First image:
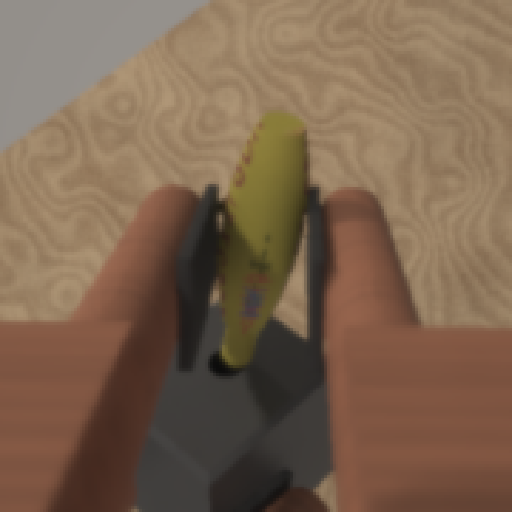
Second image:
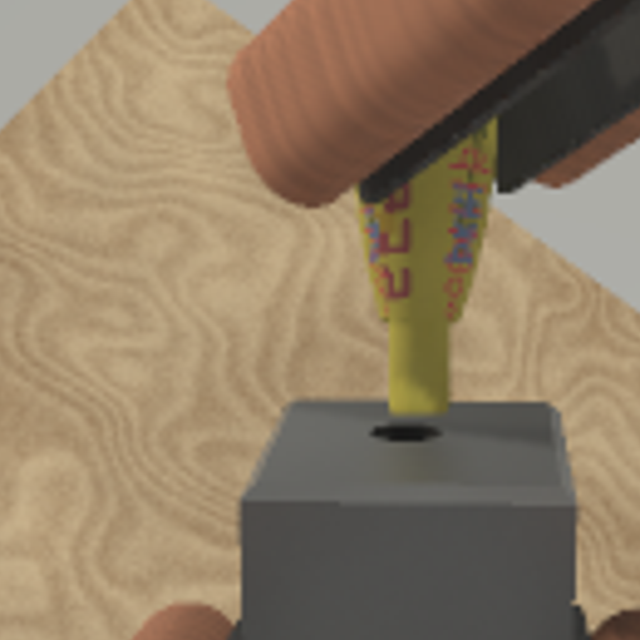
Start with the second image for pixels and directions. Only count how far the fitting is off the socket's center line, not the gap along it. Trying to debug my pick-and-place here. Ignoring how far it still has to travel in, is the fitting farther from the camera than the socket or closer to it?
Farther

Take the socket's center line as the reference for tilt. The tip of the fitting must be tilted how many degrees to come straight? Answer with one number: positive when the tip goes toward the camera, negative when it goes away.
-14°

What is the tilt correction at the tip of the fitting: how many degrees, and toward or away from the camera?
14° away from the camera

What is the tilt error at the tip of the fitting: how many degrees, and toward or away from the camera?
14° toward the camera

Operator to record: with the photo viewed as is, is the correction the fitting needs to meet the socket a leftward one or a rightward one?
Leftward

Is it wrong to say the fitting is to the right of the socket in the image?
No

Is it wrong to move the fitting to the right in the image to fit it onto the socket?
Yes
